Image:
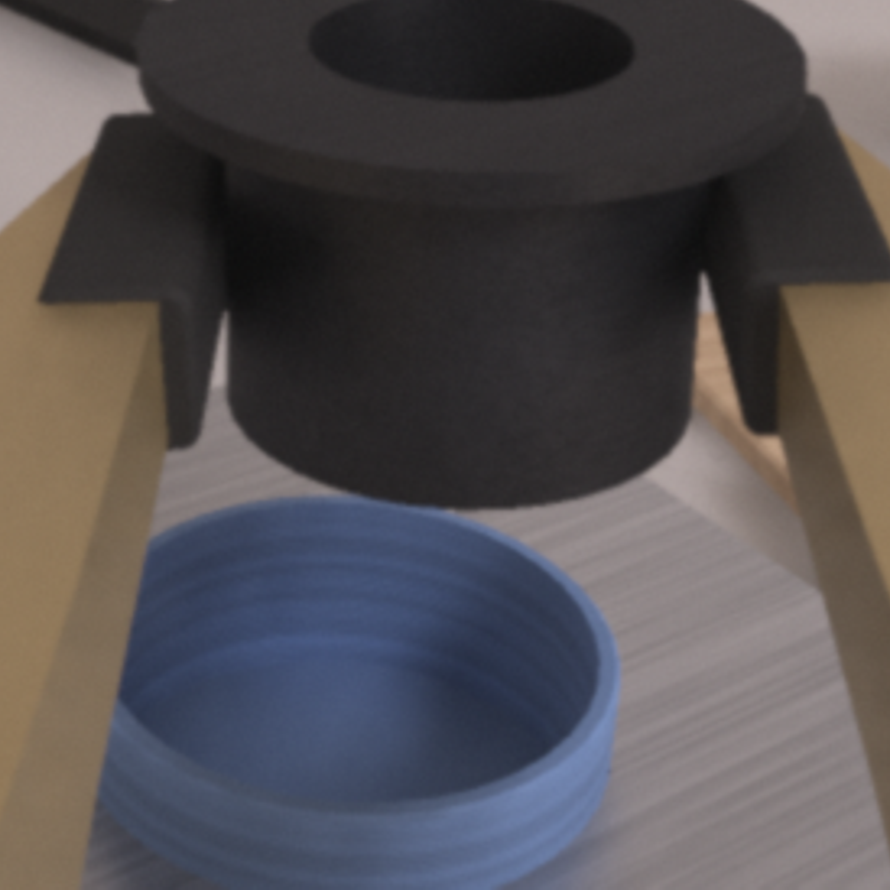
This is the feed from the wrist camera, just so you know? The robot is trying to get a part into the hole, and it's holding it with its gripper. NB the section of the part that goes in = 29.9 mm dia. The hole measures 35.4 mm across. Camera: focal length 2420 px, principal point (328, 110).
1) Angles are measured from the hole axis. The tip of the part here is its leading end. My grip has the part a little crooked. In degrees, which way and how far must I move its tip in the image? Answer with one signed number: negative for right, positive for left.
3°
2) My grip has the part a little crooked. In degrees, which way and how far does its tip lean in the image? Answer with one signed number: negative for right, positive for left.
-3°
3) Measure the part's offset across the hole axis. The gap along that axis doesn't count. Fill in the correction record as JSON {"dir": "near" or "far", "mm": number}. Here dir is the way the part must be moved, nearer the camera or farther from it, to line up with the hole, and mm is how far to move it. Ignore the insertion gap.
{"dir": "far", "mm": 6.0}
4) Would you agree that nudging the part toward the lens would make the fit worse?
Yes
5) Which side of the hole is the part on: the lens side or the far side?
the lens side
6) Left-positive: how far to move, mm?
5.9 mm
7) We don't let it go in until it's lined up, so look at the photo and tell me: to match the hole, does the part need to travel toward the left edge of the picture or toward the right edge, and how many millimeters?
Toward the left edge, 5.9 mm
